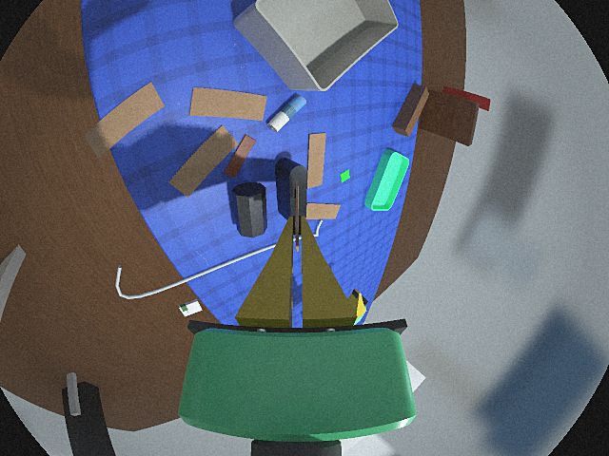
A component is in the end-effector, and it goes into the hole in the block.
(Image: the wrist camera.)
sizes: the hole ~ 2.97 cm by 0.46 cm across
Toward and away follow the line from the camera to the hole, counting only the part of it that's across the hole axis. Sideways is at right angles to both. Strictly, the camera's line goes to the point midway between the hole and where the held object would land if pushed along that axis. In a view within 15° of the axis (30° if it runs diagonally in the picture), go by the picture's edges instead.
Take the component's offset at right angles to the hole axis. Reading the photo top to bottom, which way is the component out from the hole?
Toward the top
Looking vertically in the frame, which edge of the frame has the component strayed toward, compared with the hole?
The top edge
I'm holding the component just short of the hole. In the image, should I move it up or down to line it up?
down
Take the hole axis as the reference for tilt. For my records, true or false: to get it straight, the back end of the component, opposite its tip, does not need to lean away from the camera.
False
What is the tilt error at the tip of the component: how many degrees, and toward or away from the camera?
25° away from the camera
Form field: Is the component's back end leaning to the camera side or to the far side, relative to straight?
The back end leans 25° to the camera side.
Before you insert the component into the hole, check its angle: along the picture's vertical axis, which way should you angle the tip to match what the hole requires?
Down
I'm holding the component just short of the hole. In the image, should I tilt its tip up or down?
Down
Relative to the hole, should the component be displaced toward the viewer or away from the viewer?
Away from the viewer
